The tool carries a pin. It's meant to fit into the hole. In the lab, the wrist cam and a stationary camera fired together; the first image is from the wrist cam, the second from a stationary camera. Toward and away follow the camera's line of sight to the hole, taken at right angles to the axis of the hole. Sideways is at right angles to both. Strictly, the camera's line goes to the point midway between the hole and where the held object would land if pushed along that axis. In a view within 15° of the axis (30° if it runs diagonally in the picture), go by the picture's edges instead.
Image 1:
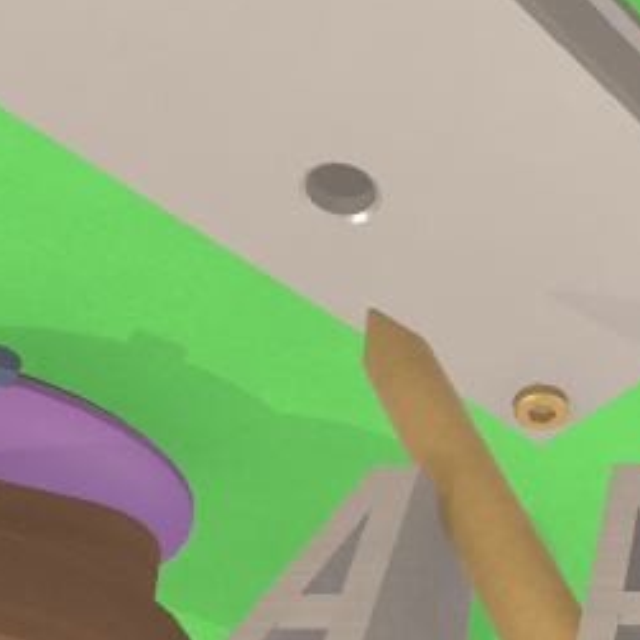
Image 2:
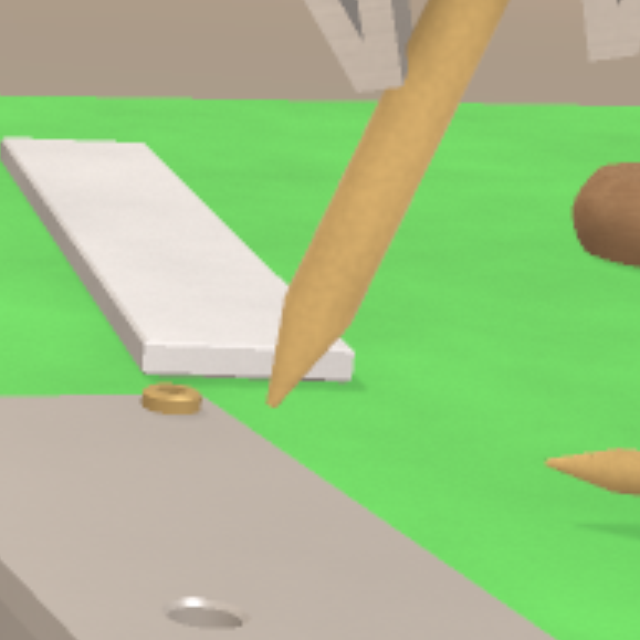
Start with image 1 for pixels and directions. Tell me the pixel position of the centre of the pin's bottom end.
[372, 312]
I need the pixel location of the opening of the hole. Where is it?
[340, 193]
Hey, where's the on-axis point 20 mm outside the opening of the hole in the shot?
[332, 335]
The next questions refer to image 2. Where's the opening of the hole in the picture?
[205, 613]
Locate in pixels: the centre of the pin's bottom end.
[270, 406]
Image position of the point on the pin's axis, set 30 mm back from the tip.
[436, 66]
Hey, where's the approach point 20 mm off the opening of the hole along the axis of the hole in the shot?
[228, 383]
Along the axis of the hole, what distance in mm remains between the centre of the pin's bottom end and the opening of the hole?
18.4 mm
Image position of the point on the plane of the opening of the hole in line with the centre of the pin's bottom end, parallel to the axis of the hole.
[248, 617]
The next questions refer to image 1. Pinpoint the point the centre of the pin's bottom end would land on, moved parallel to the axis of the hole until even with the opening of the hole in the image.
[375, 183]
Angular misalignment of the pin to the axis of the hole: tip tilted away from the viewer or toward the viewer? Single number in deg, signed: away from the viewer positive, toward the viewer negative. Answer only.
16
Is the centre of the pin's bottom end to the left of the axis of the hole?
No
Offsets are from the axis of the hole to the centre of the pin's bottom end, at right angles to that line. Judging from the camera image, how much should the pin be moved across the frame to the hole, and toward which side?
3.1 mm toward the left
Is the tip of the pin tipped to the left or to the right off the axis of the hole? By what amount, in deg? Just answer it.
Left, 14°
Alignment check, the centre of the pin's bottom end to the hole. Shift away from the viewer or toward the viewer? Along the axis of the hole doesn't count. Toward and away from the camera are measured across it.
Away
